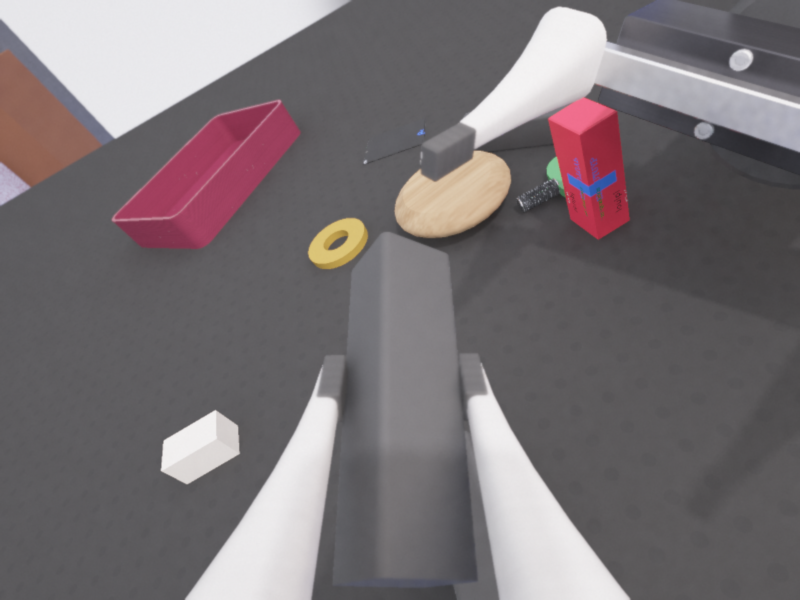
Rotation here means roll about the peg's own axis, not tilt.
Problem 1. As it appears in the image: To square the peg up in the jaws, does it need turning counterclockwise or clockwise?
Counterclockwise

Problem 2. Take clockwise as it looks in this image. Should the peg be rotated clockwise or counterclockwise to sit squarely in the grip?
Counterclockwise

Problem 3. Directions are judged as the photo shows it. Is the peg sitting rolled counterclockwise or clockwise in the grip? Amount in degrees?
30° clockwise
